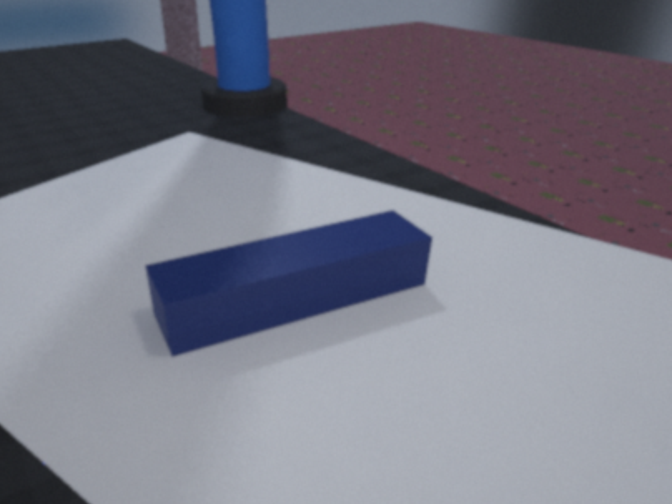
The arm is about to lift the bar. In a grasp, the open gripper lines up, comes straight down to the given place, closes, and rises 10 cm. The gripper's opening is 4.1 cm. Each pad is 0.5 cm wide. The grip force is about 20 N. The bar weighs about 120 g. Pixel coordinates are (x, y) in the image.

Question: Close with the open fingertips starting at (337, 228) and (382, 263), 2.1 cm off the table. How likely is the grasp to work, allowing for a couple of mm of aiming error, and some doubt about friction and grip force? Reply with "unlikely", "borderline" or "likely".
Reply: borderline
